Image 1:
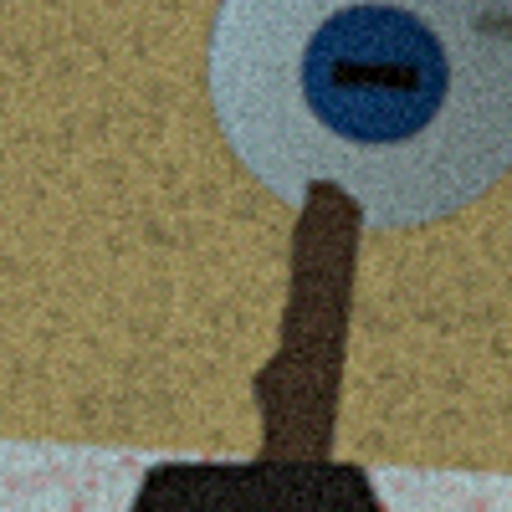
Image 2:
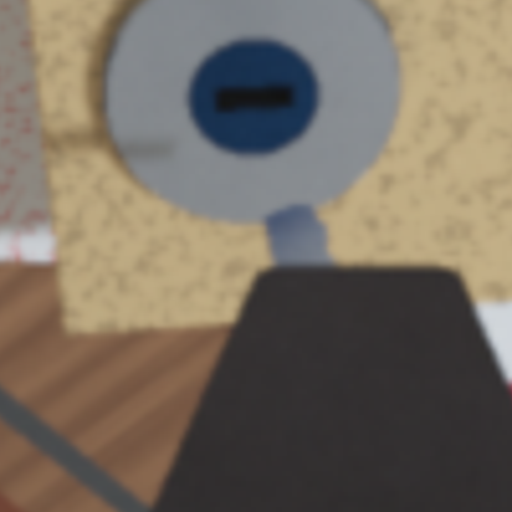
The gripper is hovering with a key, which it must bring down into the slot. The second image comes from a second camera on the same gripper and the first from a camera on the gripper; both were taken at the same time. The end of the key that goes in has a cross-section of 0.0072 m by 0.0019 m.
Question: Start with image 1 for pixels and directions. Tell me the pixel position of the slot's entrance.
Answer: (374, 75)

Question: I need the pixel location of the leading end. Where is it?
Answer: (321, 188)

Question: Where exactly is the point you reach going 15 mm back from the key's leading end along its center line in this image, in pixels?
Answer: (302, 320)

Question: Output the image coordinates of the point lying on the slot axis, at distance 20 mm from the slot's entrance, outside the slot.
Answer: (354, 175)

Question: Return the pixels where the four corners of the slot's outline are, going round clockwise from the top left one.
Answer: (329, 58), (420, 63), (419, 92), (328, 87)

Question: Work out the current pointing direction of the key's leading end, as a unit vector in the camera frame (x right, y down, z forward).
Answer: [0.11, -0.77, 0.62]

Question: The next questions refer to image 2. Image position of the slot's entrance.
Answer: (254, 98)

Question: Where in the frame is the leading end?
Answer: (301, 215)

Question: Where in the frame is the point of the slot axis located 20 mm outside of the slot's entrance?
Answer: (272, 202)

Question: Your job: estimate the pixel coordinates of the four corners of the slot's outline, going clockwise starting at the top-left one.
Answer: (213, 88), (293, 83), (294, 107), (214, 112)

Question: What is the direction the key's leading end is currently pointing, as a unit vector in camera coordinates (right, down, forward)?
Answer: [-0.11, -0.39, 0.91]

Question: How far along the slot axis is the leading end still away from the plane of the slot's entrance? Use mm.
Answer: 22.6 mm

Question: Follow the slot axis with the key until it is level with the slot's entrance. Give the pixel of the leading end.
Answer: (278, 95)

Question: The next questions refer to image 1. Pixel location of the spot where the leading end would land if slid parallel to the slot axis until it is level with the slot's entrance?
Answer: (346, 75)

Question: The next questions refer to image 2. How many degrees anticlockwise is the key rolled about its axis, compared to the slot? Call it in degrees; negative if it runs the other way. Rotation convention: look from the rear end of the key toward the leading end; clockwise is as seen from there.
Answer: 0.0

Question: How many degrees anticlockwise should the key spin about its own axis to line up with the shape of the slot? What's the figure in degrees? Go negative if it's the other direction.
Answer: 0.0

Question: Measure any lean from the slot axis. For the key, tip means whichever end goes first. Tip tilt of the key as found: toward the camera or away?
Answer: As found, the tip is tilted 13.9° away from the camera.

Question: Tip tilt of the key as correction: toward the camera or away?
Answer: As correction, the tip should be tilted 13.9° toward the camera.

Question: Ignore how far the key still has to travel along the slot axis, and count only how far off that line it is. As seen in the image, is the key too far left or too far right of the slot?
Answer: Too far right

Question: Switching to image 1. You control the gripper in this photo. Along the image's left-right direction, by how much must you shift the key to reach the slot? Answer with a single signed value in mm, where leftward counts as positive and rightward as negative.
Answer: -2.4 mm

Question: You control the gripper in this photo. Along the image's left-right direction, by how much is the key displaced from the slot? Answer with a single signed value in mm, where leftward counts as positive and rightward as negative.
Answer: +2.4 mm
